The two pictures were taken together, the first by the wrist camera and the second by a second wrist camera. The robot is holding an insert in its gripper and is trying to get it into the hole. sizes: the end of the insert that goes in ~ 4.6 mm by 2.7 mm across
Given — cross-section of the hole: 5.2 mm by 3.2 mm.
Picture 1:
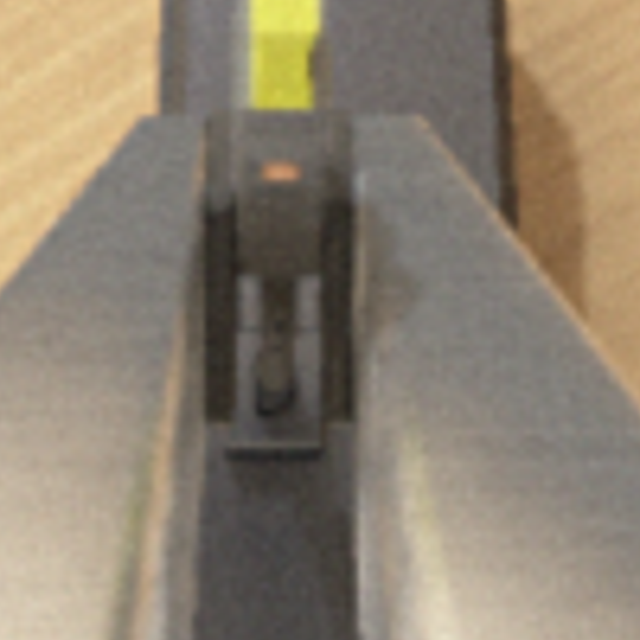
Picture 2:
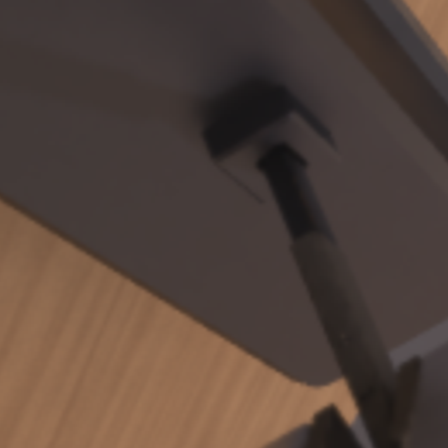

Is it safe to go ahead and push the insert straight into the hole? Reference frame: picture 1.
Yes. It's lined up and straight, so slide it straight in.
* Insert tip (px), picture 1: (275, 384)
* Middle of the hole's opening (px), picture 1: (275, 384)
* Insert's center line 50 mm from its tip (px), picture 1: (281, 131)
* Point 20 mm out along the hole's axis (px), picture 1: (276, 299)
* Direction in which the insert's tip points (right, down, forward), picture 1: [-0.02, 0.53, 0.84]
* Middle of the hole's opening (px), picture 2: (280, 163)
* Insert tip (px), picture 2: (280, 164)
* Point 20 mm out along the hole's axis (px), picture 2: (364, 357)
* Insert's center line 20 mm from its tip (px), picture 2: (363, 359)
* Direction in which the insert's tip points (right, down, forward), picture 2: [-0.39, -0.81, 0.45]
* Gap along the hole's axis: 0.2 mm
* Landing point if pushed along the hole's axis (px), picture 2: (280, 163)
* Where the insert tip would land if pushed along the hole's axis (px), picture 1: (275, 384)
